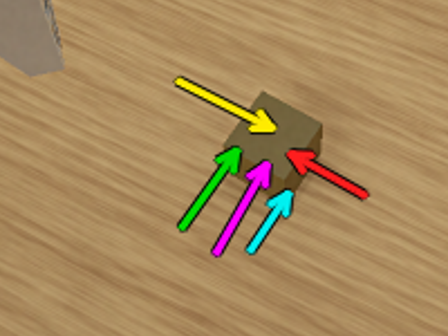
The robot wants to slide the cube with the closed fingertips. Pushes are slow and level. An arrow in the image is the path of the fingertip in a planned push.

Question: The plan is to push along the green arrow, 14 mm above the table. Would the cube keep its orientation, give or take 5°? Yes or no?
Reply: No
